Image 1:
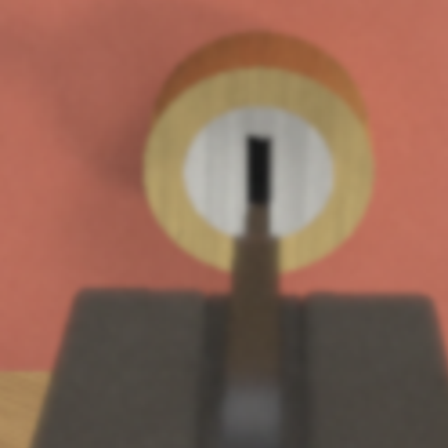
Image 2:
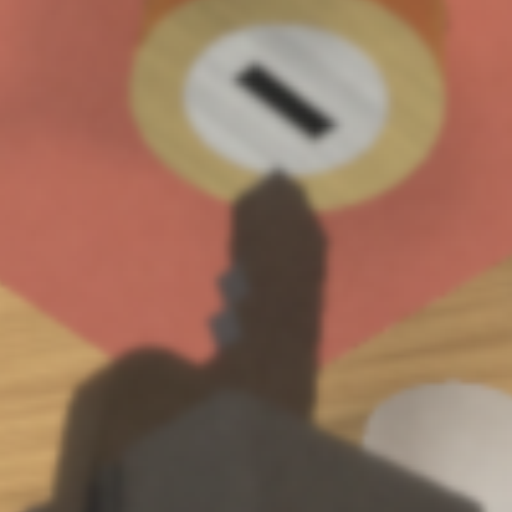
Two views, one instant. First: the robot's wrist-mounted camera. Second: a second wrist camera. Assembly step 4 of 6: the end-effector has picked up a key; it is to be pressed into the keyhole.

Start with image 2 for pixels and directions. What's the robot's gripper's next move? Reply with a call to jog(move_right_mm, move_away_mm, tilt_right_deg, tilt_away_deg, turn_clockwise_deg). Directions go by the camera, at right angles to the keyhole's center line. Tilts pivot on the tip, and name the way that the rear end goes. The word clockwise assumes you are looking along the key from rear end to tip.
jog(-0.1, -0.1, 0, 0, 0)
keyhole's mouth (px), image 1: (259, 174)
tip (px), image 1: (258, 216)
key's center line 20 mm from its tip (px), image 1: (254, 345)
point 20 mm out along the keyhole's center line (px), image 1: (256, 289)
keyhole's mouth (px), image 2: (285, 101)
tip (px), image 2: (278, 183)
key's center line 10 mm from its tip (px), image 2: (266, 296)
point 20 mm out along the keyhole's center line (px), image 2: (262, 322)
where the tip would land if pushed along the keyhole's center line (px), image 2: (286, 102)
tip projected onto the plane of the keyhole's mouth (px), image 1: (259, 175)

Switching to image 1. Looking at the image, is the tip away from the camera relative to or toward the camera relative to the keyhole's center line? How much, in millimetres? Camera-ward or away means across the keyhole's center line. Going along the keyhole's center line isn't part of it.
0.1 mm away
